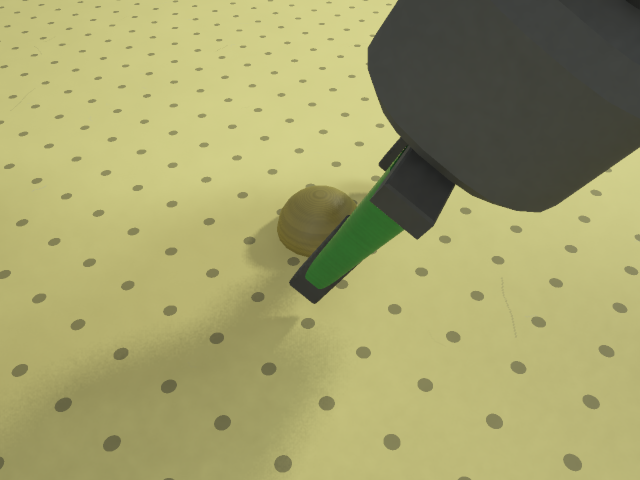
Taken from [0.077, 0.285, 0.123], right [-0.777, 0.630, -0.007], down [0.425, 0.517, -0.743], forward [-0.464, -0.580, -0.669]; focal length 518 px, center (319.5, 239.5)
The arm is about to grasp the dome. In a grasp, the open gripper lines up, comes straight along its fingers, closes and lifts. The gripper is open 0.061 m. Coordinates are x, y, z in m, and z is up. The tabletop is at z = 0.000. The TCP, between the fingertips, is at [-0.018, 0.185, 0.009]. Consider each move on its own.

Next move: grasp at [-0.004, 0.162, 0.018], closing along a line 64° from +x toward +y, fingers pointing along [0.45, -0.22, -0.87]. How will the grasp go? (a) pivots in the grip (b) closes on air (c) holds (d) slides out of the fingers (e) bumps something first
b

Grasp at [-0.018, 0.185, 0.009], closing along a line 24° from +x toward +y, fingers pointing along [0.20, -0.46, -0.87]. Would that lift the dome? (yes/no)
no

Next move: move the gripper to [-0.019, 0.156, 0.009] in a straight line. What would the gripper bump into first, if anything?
Nothing
